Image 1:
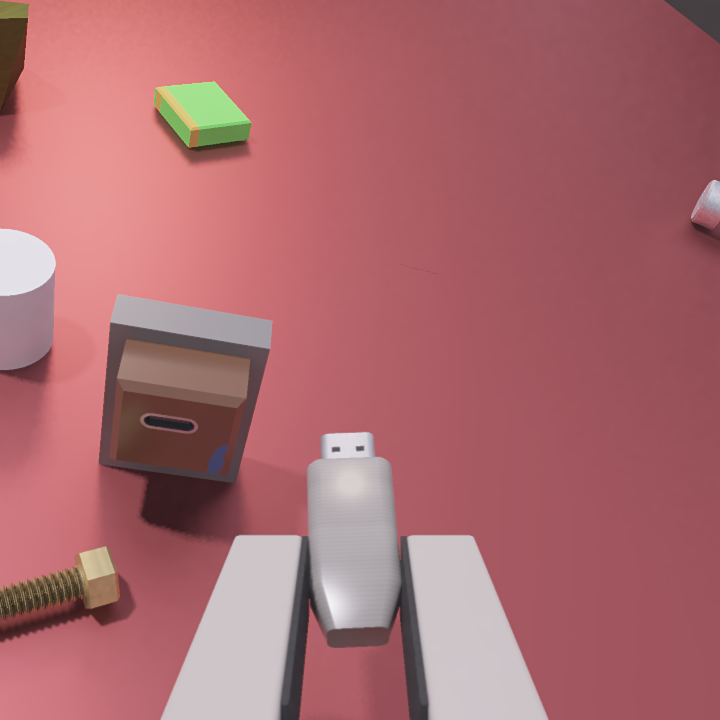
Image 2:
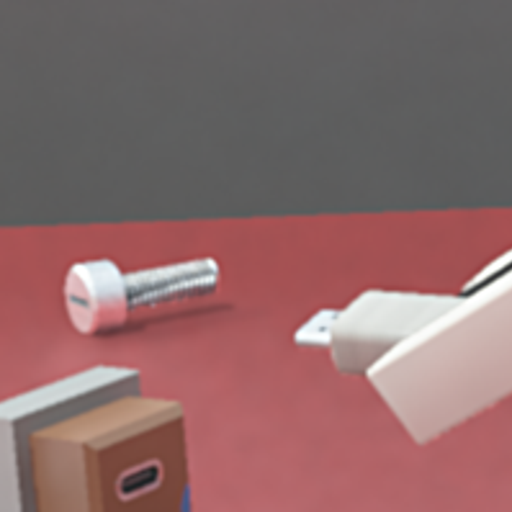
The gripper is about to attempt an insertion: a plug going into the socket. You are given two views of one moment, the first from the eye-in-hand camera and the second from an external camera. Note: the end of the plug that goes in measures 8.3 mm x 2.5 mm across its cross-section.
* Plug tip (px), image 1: [347, 437]
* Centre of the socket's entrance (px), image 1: [169, 423]
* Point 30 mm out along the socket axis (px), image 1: [141, 579]
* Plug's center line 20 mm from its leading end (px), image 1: [353, 548]
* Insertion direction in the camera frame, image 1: [-0.01, -0.70, 0.71]
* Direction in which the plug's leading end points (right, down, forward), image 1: [-0.05, -0.71, 0.70]
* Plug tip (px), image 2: [310, 329]
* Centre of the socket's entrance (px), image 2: [139, 479]
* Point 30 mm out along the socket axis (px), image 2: [320, 504]
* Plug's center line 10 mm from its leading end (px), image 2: [371, 334]
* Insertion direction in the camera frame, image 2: [-0.78, -0.08, 0.62]
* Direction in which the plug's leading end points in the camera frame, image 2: [-0.81, -0.08, 0.59]
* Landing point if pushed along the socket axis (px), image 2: [250, 324]
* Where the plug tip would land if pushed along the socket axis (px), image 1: [346, 387]

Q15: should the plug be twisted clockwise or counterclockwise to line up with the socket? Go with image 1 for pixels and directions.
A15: clockwise

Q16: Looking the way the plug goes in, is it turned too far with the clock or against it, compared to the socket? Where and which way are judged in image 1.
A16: Against it

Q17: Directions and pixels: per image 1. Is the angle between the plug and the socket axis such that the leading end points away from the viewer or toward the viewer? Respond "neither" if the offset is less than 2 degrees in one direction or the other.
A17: neither

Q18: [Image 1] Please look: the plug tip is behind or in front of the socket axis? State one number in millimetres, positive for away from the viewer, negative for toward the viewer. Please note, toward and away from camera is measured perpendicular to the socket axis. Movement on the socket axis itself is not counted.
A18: -12.3

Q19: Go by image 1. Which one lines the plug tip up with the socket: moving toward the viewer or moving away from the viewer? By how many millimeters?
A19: Away, 12.3 mm

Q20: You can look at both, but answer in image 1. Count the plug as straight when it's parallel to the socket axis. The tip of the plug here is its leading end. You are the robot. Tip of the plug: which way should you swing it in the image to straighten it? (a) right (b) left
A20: a

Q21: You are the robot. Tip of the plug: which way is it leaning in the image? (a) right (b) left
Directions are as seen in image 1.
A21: b
